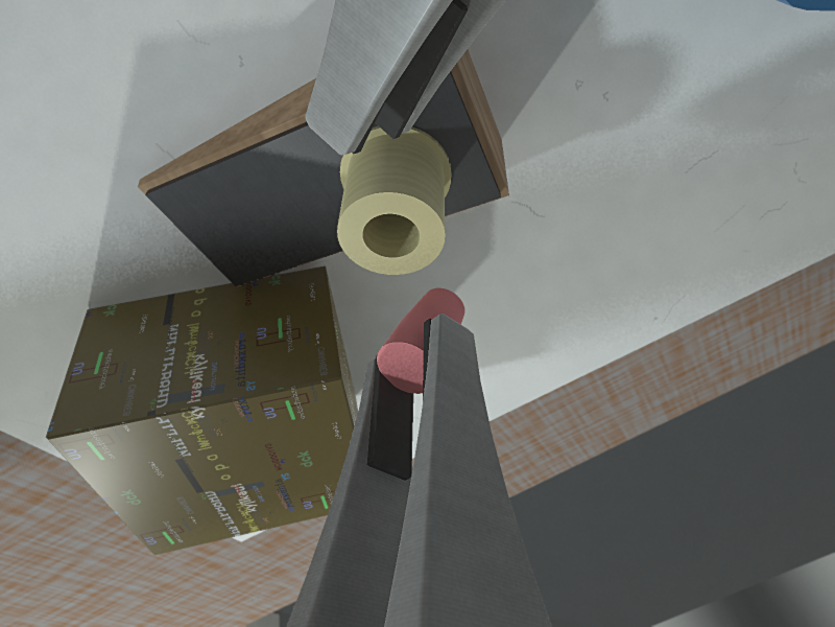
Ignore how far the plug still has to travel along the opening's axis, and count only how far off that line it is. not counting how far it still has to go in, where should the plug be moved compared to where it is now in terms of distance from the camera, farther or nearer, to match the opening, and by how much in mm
nearer, 10 mm
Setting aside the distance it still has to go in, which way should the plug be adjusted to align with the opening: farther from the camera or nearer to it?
Nearer
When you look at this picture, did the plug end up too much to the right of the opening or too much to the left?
right
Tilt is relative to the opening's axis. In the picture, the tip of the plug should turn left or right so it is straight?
left
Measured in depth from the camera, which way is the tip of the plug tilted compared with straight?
Away from the camera
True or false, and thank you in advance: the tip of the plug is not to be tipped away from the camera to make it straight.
True
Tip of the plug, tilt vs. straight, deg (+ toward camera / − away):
-11°
